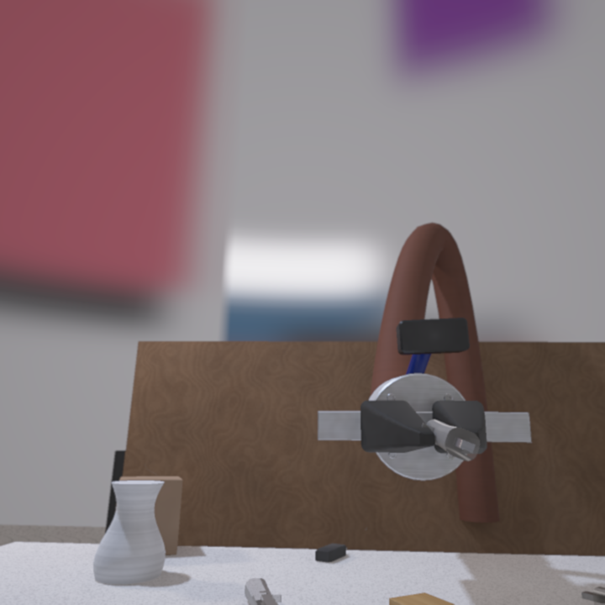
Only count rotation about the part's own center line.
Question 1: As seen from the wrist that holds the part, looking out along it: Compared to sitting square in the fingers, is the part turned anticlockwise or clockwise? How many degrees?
21.7° anticlockwise
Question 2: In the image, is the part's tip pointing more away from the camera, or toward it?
toward
